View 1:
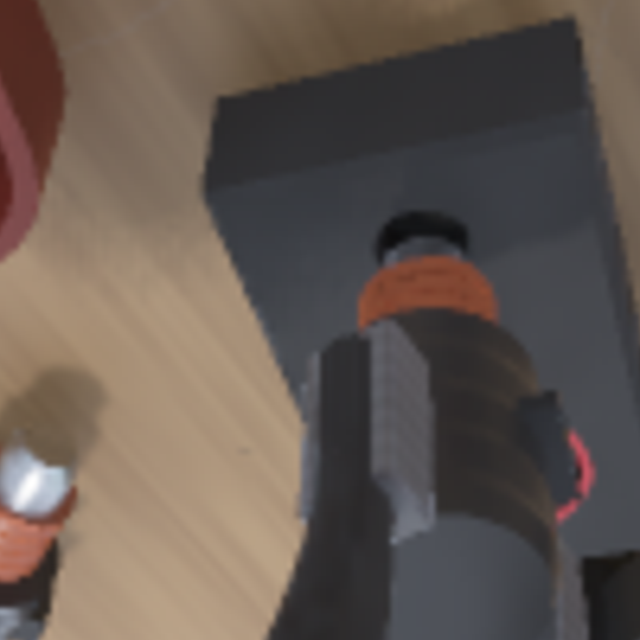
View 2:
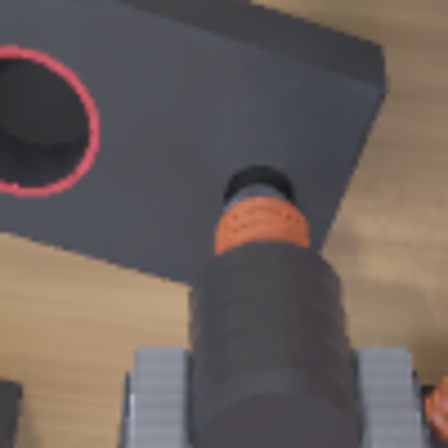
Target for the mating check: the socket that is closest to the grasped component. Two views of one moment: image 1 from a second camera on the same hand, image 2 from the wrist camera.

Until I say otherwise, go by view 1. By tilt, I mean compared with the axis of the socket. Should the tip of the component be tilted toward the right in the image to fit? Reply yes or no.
yes
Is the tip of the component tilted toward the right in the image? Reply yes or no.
no
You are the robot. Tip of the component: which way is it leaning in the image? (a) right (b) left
b
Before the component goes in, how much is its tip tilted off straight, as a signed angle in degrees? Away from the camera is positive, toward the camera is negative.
+7°
